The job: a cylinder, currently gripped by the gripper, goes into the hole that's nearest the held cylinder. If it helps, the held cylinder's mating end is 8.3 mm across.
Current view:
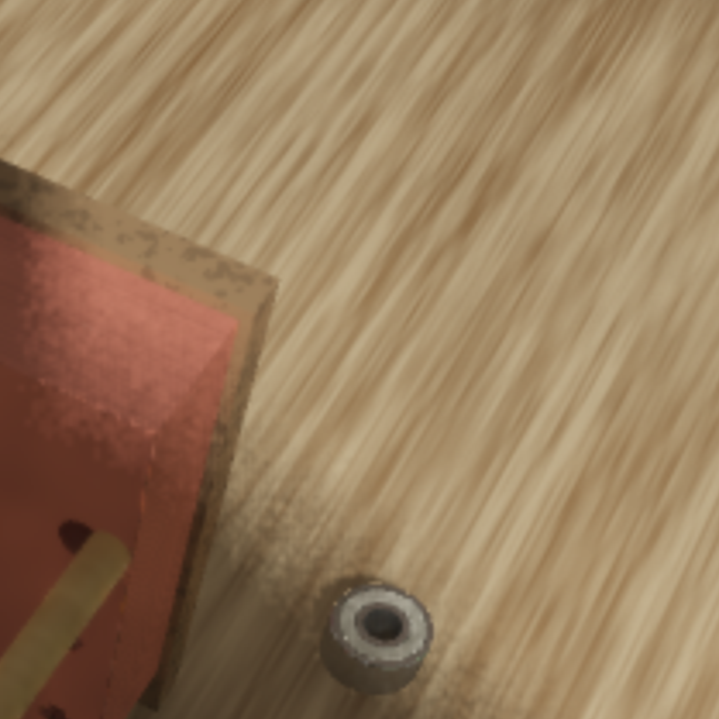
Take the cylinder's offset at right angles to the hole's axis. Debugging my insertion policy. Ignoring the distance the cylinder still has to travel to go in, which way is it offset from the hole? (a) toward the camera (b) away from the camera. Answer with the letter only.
a
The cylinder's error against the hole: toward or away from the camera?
Toward
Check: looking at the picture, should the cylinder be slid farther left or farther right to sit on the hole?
Farther left
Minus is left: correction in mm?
-5.2 mm
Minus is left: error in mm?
5.2 mm
